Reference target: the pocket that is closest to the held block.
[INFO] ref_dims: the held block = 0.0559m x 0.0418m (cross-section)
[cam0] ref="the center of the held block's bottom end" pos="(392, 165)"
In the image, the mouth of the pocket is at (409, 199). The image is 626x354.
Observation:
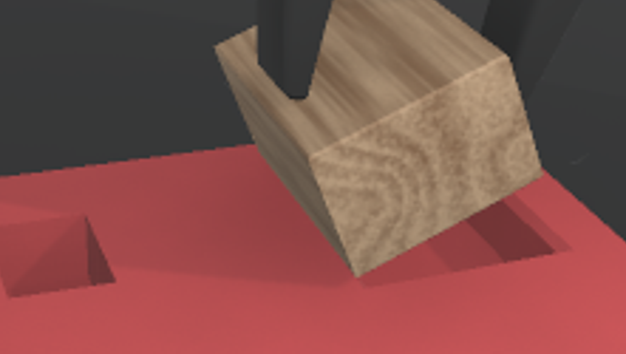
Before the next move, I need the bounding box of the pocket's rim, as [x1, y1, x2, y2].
[272, 133, 560, 281]
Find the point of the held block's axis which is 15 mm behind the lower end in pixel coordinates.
(371, 107)
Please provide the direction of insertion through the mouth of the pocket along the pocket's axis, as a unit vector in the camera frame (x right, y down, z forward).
[-0.05, 0.91, 0.41]
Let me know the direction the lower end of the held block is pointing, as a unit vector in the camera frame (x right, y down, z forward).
[0.30, 0.80, 0.53]
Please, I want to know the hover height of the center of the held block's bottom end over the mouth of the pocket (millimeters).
10
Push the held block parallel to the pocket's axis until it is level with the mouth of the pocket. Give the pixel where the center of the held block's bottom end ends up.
(389, 209)
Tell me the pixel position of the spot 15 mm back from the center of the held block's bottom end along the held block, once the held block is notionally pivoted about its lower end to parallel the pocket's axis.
(396, 99)
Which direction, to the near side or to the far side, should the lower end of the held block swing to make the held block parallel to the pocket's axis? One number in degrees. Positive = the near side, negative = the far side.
10
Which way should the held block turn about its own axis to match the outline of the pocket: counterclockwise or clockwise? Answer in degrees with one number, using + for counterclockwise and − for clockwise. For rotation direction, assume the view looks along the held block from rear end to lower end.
-1
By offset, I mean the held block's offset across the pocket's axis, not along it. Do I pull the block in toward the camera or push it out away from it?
Push it out away from the camera, 5 mm.
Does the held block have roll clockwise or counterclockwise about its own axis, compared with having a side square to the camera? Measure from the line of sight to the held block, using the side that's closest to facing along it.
counterclockwise
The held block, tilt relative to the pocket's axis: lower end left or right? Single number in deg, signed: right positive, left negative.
19
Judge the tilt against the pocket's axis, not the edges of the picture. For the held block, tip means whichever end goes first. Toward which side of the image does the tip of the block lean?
Right
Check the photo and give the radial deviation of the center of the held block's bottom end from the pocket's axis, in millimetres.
6
